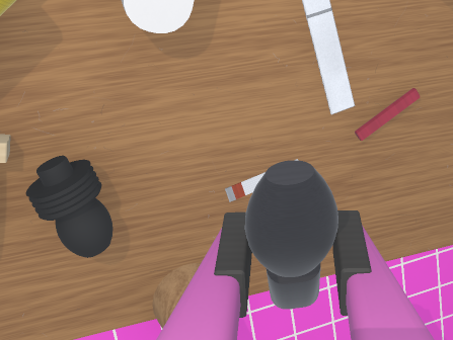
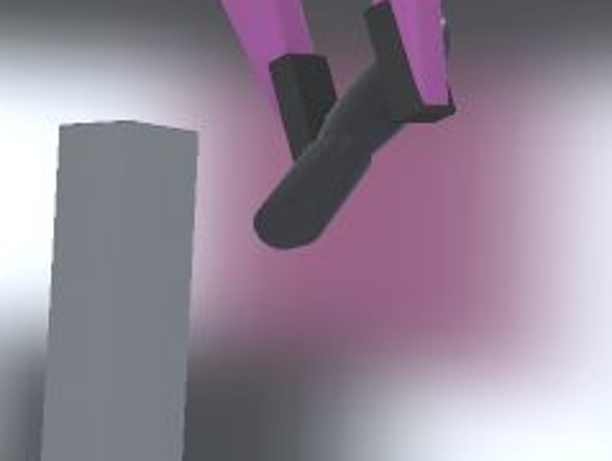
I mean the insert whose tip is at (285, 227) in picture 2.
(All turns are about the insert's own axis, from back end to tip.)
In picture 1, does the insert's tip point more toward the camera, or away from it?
Away
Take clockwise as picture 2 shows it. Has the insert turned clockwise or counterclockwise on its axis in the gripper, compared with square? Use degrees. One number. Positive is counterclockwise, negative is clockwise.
-6.5
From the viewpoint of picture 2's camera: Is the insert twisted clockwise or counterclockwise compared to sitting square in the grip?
Clockwise
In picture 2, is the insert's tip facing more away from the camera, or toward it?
Toward
